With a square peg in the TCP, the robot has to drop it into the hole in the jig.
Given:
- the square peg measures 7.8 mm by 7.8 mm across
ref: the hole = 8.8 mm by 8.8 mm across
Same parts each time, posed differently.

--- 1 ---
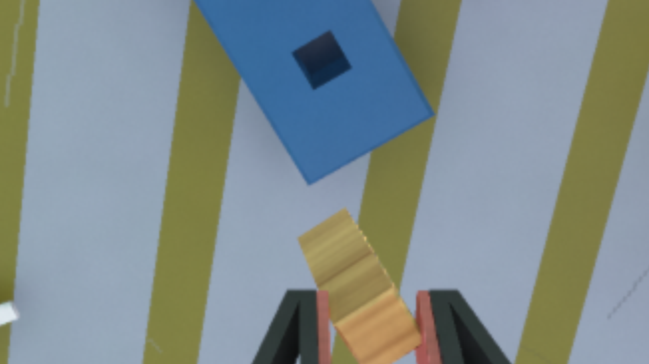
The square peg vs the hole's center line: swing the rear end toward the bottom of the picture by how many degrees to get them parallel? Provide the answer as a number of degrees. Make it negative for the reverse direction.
3.2

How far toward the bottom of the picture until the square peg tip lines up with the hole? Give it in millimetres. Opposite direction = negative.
-10.6

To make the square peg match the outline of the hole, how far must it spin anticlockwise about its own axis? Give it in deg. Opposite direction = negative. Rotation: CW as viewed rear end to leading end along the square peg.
-1.6

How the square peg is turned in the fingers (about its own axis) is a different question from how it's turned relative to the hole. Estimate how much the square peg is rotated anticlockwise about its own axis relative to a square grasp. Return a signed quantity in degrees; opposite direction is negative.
32.1
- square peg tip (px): [335, 244]

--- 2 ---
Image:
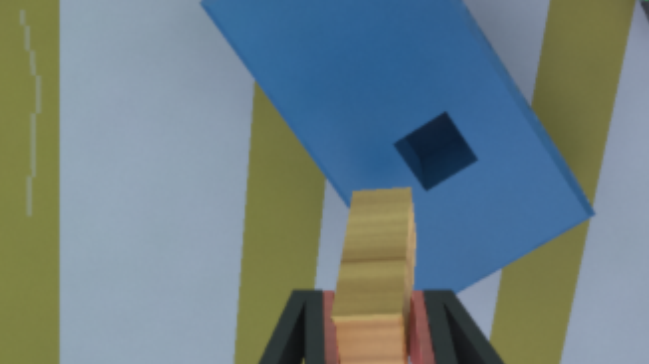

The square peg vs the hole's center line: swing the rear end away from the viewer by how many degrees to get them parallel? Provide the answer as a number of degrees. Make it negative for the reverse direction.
-4.0

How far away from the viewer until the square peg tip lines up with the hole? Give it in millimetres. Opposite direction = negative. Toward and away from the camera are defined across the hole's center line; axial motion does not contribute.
-3.9

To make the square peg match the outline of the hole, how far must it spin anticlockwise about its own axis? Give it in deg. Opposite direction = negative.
27.3

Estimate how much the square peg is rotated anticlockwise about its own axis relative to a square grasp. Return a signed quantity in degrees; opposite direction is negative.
7.8
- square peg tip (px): [384, 213]

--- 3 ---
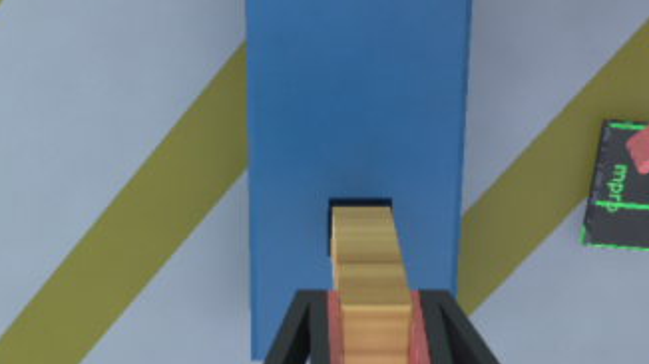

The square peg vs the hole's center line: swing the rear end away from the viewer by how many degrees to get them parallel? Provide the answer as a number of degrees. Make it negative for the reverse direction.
0.0

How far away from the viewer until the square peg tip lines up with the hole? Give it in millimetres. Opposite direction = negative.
0.0

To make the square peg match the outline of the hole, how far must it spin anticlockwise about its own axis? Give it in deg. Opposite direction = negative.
0.0

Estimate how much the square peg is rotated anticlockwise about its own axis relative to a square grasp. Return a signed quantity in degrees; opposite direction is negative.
0.0
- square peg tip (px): [360, 232]
